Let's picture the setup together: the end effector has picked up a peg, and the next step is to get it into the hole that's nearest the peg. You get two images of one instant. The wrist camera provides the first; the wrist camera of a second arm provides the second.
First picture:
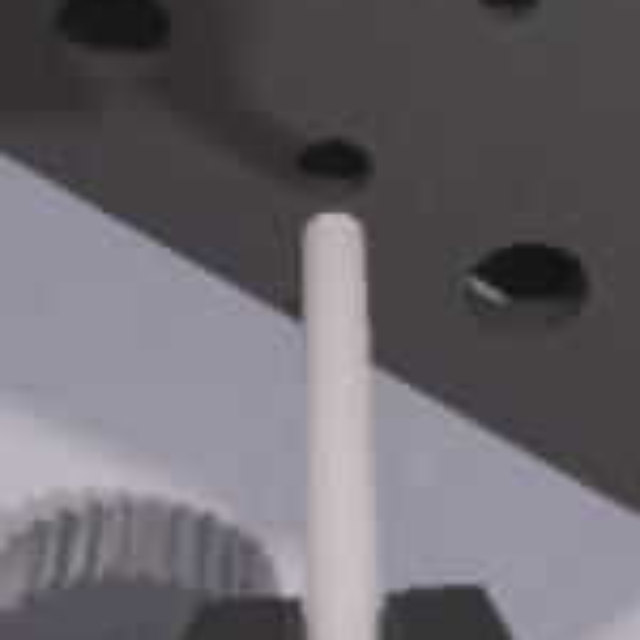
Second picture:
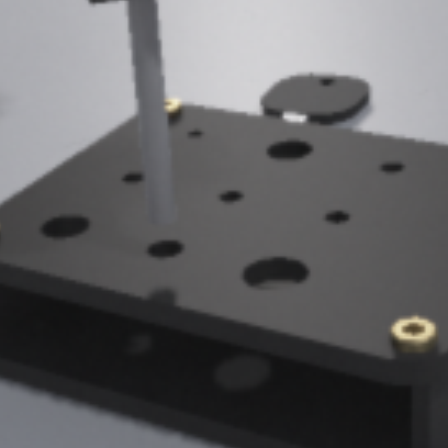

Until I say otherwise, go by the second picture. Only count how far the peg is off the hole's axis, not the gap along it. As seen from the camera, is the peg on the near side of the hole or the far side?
near
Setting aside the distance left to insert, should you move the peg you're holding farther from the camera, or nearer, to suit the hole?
Farther
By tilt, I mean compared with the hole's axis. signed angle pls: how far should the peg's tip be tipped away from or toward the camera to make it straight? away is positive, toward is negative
+2.3°
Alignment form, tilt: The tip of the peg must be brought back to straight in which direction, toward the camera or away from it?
The tip must be brought back 2.3° away from the camera.
